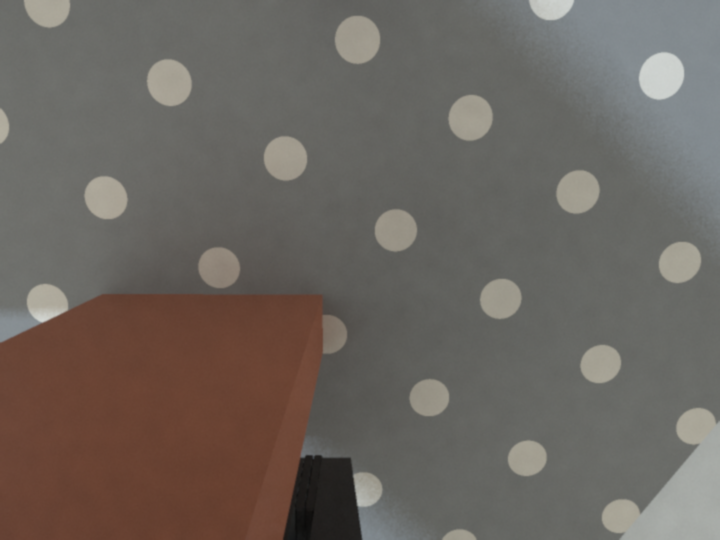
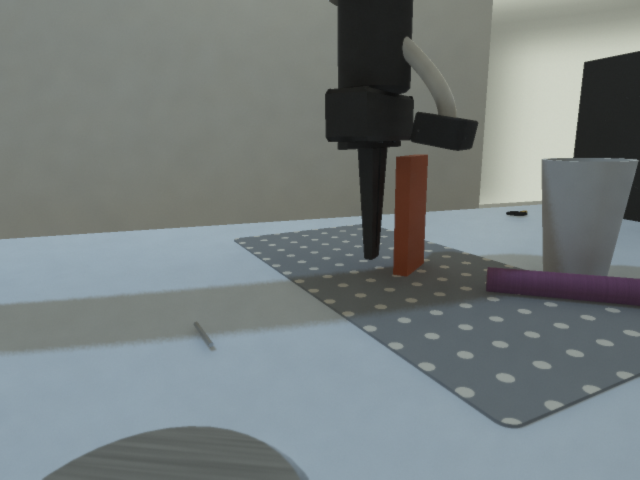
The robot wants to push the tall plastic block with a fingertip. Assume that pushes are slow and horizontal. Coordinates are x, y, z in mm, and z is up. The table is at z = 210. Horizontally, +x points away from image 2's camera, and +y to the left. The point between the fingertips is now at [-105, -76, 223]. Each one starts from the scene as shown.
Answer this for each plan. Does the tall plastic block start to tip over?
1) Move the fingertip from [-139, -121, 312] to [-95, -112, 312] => Yes
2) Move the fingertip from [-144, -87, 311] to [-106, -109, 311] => Yes
